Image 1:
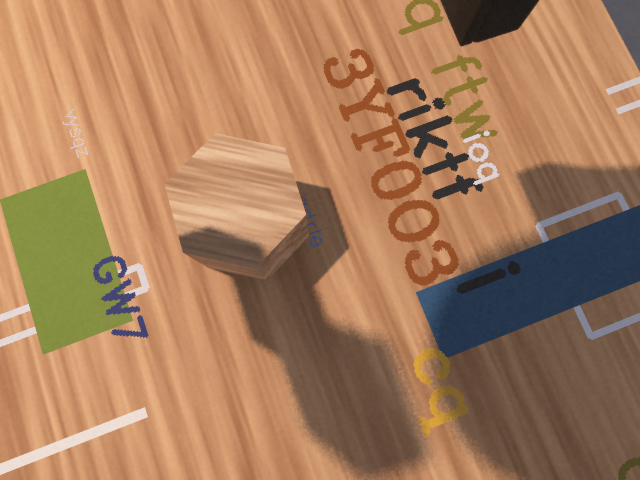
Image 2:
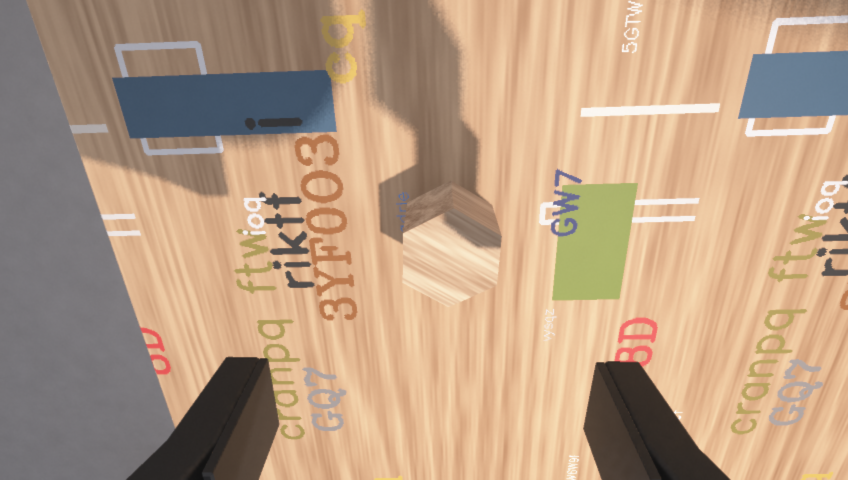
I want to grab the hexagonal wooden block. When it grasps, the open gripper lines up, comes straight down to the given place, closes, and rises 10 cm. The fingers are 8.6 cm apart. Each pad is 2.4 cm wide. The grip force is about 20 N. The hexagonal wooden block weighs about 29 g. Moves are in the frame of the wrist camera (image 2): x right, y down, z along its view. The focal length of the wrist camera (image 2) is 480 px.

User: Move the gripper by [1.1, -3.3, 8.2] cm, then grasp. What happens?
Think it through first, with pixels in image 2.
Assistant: Open fingertips: [357, 258] and [550, 260]
Their height above the table: 2.2 cm
Way in: clear.
The fingers overlap it by 1.3 cm from their tips.
Width at the pads: 3.9 cm
Once gripped, the pads press on it head-on.
Weight: about 29 g
Center of mass: [449, 241], 0.7 cm horizontally from the middle of where it's gripped
The pads can hold that.
Answer: It's held firmly, and lifts cleanly.

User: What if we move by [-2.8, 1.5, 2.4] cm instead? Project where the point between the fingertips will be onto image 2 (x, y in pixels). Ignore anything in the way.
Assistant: [344, 416]

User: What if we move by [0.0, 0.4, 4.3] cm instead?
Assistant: [429, 367]

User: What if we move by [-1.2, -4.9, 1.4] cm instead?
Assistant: [389, 218]

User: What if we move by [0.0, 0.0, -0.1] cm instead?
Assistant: [430, 395]

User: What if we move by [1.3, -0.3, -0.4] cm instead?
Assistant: [479, 387]

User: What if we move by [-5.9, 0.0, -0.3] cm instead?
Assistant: [209, 397]
